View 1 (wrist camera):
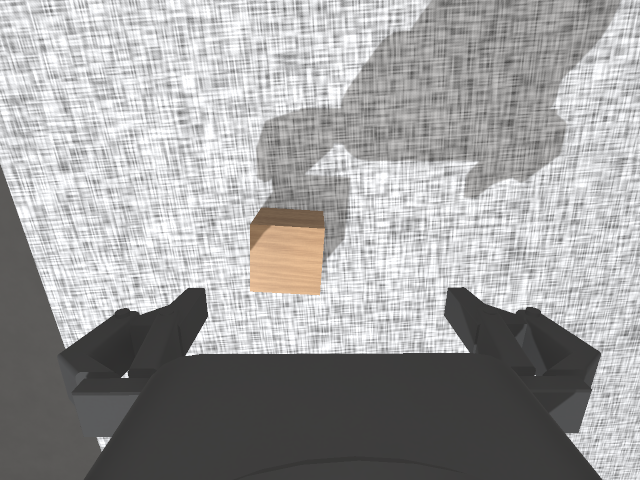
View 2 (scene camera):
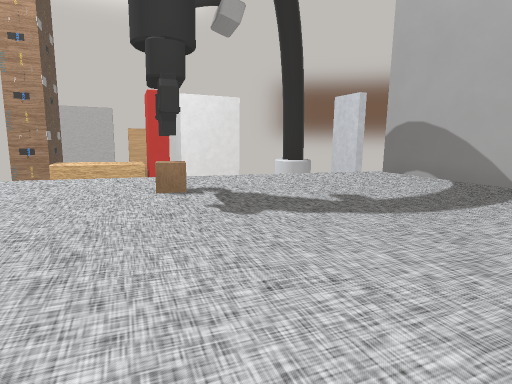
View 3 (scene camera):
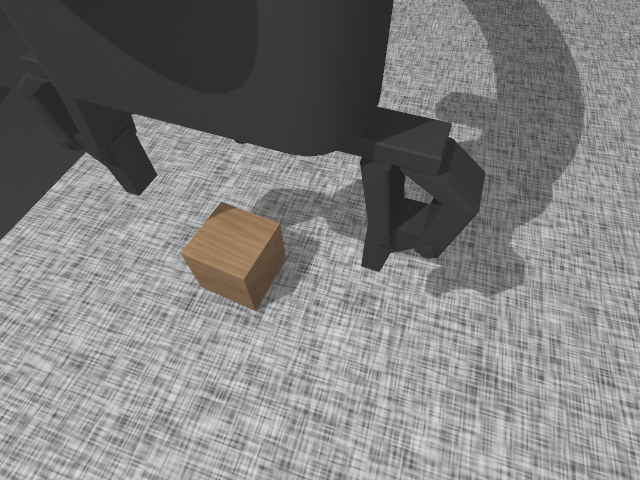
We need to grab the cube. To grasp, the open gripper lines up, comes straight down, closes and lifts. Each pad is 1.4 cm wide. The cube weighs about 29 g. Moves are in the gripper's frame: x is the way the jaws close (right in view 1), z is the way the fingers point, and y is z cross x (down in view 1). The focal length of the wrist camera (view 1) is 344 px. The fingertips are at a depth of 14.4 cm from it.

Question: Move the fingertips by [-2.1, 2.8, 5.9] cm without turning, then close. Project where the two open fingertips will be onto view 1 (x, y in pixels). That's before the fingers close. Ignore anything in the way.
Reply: [205, 295] and [370, 295]

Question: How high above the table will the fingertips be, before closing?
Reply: 0.9 cm

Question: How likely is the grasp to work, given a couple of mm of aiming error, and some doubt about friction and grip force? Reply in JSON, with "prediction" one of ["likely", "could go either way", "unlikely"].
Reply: {"prediction": "unlikely"}

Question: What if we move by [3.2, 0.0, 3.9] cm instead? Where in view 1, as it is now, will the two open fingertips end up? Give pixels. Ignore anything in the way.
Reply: [290, 266] and [480, 265]

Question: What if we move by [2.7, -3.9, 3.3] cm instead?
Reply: [276, 194] and [487, 194]

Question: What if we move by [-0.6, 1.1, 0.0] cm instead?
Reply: [194, 326] and [427, 325]

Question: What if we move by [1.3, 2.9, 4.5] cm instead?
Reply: [258, 308] and [433, 307]

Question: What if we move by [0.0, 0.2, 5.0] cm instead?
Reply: [234, 261] and [413, 261]

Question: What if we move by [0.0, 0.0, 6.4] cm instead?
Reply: [239, 249] and [407, 249]

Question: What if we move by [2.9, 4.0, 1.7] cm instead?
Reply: [282, 357] and [480, 356]
